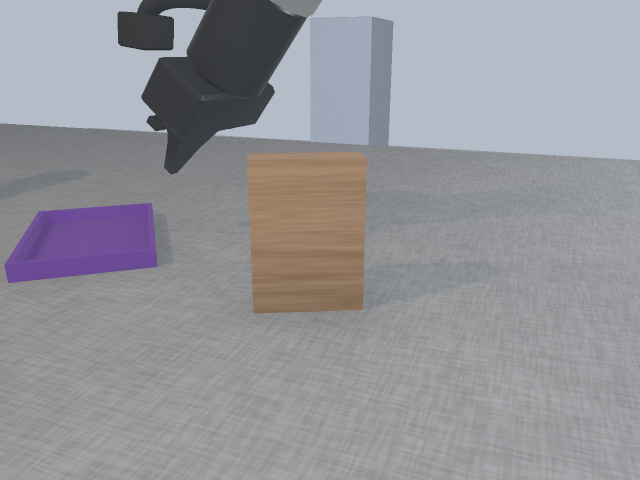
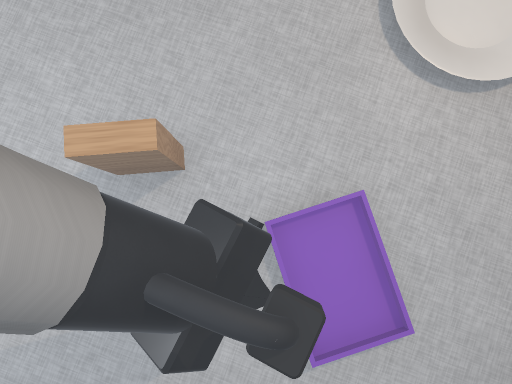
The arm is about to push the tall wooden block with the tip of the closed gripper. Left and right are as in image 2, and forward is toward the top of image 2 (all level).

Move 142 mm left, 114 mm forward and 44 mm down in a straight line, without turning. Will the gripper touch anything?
Yes.
